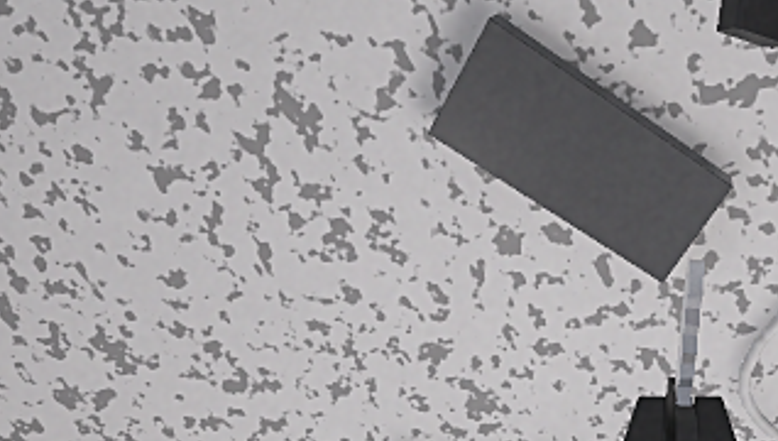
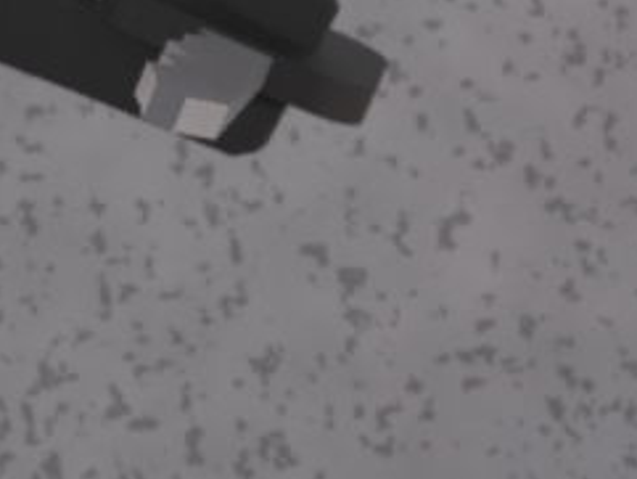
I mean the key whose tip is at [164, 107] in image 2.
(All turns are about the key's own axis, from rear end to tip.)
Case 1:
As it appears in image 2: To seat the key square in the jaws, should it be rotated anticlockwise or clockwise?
clockwise
